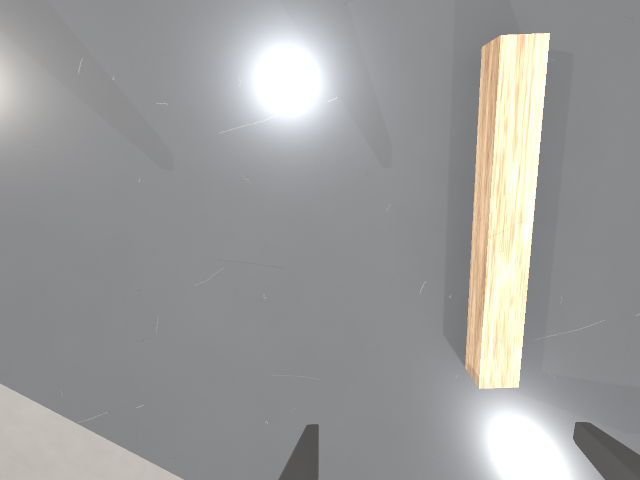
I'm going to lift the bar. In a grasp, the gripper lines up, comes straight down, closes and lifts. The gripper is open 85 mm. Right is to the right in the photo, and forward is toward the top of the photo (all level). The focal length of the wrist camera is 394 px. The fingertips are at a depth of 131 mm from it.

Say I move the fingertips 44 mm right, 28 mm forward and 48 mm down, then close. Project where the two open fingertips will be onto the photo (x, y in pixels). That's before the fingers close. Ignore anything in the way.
(420, 299) and (616, 297)

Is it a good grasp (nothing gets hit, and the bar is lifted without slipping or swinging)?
No.
